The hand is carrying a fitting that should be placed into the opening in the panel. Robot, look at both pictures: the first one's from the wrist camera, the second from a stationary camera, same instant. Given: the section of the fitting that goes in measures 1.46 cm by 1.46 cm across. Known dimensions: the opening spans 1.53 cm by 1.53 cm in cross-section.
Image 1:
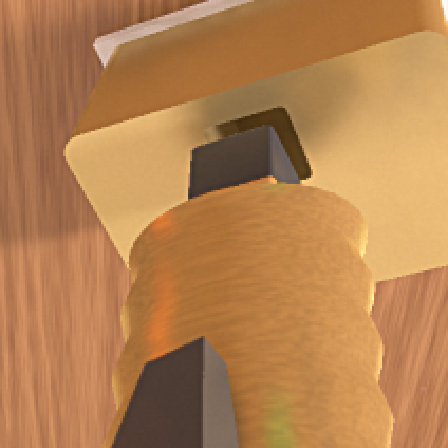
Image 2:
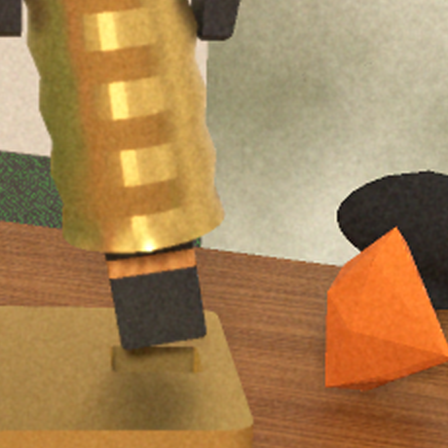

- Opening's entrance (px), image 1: (258, 153)
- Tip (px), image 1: (247, 164)
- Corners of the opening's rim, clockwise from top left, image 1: (201, 129), (284, 104), (314, 176), (234, 198)
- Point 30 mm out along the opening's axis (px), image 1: (243, 263)
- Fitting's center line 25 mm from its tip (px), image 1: (246, 278)
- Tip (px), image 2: (162, 331)
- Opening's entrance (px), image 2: (155, 359)
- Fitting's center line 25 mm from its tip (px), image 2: (139, 192)
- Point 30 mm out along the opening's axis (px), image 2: (159, 189)
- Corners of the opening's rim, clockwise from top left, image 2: (109, 345), (196, 346), (203, 372), (112, 372)
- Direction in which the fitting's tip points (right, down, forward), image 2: [0.09, 0.93, 0.36]
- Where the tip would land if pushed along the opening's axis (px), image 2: (161, 356)
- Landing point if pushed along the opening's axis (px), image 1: (249, 150)

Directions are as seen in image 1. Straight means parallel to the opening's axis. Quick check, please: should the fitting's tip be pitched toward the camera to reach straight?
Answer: No

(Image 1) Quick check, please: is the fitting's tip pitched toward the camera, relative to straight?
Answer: Yes

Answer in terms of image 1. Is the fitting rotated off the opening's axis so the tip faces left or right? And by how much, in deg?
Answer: 6 degrees left

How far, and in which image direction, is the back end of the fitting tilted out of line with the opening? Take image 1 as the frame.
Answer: 6° to the right
